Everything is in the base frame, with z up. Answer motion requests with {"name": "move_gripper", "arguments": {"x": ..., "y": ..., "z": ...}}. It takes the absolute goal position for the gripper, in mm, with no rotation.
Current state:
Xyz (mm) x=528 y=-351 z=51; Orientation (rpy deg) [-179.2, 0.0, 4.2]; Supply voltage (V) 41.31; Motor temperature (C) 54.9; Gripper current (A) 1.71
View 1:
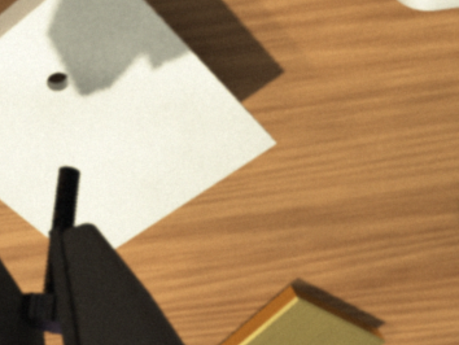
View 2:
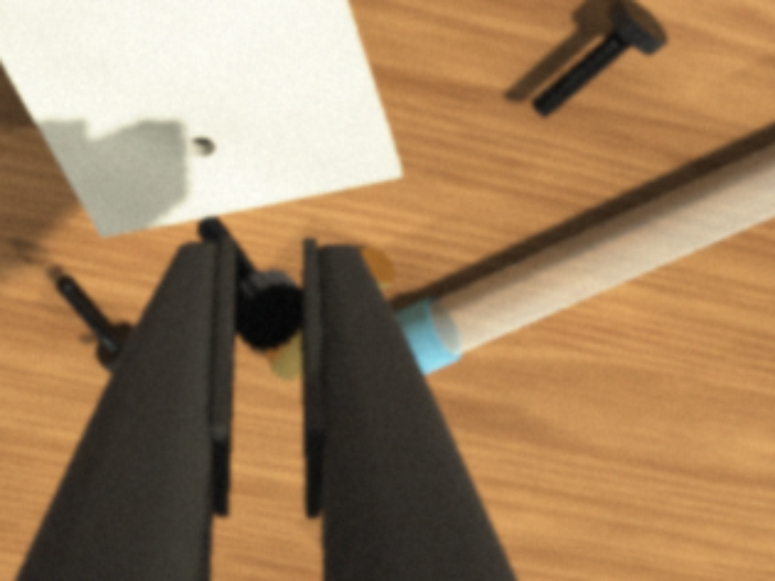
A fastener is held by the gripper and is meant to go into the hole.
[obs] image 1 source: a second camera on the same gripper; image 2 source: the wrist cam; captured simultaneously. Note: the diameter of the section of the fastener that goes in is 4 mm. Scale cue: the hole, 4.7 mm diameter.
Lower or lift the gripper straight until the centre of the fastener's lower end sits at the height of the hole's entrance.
{"name": "move_gripper", "arguments": {"x": 528, "y": -351, "z": 31}}
